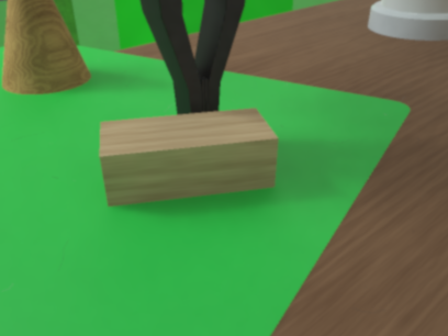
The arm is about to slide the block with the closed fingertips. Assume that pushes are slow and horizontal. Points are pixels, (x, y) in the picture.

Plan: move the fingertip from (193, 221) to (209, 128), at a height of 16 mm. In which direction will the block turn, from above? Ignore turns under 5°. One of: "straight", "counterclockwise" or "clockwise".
counterclockwise
